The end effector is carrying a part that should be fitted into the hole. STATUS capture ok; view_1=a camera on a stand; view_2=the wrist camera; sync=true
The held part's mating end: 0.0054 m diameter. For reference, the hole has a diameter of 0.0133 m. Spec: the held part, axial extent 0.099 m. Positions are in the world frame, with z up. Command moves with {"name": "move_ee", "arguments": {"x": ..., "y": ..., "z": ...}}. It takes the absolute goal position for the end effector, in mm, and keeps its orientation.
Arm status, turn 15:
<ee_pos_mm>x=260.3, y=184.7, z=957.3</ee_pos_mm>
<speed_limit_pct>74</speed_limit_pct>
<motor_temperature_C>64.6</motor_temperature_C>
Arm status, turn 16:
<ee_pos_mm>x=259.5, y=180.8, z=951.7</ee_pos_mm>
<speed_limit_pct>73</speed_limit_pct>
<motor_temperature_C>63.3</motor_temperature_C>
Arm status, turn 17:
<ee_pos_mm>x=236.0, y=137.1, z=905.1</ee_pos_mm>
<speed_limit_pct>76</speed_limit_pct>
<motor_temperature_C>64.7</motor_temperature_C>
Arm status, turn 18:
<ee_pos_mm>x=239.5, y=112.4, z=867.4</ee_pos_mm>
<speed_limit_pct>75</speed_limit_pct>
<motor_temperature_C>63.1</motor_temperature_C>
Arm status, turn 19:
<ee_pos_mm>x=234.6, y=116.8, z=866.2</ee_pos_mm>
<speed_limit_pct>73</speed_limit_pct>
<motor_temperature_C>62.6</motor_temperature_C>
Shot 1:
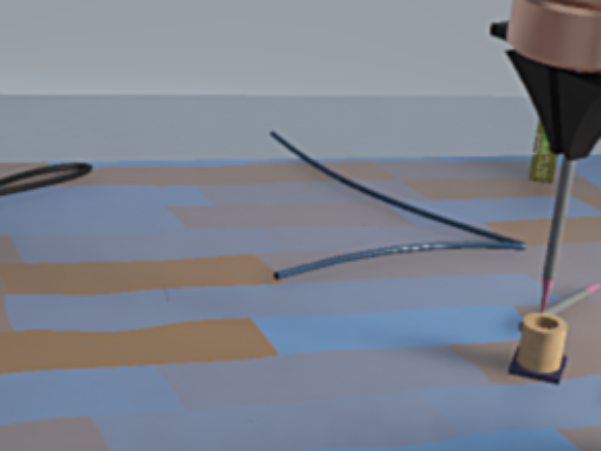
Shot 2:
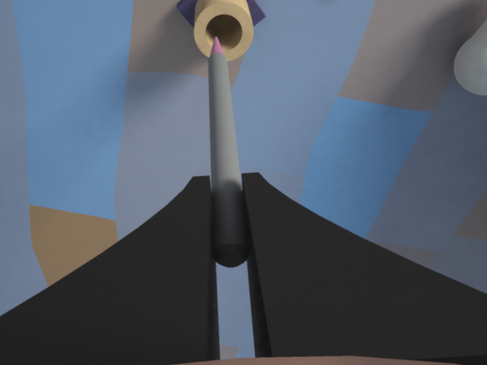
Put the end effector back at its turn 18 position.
{"name": "move_ee", "arguments": {"x": 239.5, "y": 112.4, "z": 867.4}}
